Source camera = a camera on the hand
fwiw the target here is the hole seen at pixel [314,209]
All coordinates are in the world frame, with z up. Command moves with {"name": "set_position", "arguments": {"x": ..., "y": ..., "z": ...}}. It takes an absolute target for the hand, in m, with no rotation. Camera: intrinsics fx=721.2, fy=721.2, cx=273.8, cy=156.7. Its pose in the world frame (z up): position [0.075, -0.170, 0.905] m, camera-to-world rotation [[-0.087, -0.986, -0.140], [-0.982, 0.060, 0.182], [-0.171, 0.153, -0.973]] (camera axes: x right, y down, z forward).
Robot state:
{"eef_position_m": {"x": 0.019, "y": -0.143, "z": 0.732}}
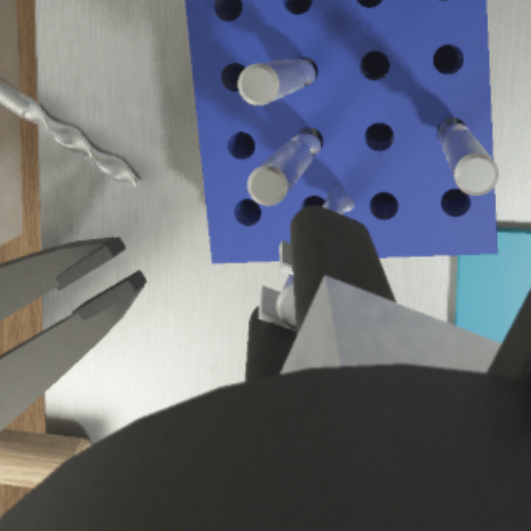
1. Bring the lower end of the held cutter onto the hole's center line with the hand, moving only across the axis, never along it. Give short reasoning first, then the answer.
Now at {"x": 0.019, "y": -0.143, "z": 0.732}
Move by {"x": -0.004, "y": 0.011, "z": 0.000}
x: 0.019 - 0.004 = 0.015
y: -0.143 + 0.011 = -0.132
z: 0.732 + 0.000 = 0.732
So: {"name": "set_position", "arguments": {"x": 0.015, "y": -0.132, "z": 0.732}}
